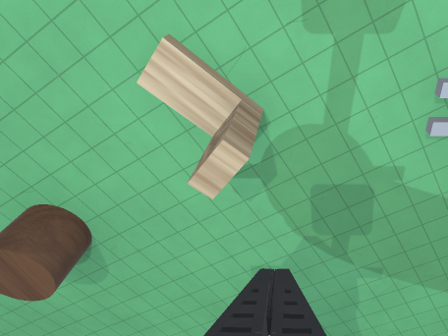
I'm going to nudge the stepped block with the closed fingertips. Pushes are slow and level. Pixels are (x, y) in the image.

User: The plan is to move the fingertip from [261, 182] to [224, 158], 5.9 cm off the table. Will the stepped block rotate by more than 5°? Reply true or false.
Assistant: false
